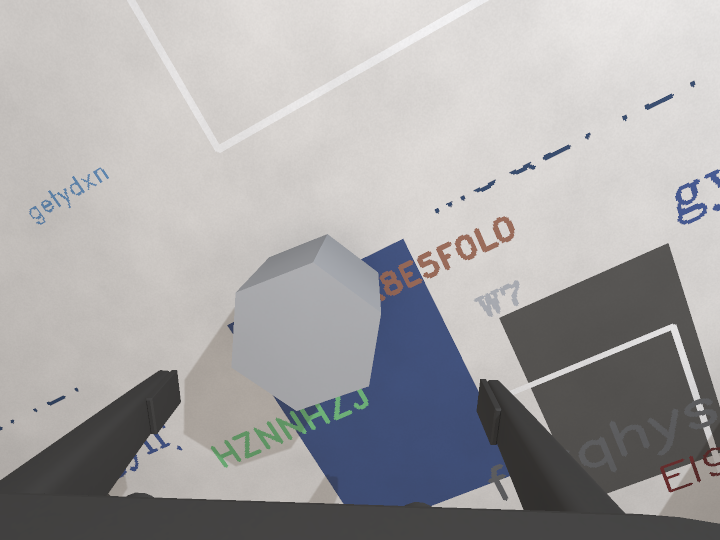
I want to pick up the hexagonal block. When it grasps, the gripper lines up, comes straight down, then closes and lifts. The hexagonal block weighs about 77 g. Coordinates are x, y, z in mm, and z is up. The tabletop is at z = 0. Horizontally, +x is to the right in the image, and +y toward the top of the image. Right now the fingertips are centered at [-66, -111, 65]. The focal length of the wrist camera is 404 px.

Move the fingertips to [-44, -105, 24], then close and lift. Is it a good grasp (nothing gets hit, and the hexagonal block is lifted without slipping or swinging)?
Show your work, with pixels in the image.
Open fingertips: [283, 312] and [508, 318]
Their height above the table: 24 mm
Way in: a finger hits the hexagonal block at [268, 323].
Answer: No

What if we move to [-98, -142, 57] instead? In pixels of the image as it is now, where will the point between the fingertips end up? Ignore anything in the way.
[234, 459]

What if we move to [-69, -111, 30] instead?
[328, 335]

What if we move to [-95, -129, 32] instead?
[260, 382]
